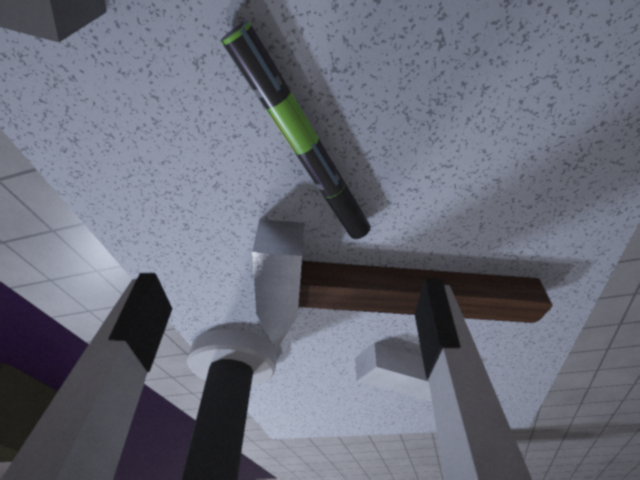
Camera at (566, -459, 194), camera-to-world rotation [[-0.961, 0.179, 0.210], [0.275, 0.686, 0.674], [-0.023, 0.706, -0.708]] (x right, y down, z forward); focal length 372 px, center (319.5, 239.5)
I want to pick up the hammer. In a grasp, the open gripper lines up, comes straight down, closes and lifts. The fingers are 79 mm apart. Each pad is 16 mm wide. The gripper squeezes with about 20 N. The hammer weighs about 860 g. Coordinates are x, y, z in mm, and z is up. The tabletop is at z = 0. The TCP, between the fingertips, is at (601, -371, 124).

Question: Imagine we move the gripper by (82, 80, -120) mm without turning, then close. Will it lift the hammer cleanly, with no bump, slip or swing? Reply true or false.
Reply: false

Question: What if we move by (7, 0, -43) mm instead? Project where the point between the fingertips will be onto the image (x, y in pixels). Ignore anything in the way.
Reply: (282, 209)

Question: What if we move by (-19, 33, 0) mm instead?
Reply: (370, 339)

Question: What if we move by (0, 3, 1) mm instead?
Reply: (294, 302)

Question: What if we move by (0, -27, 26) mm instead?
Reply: (242, 319)
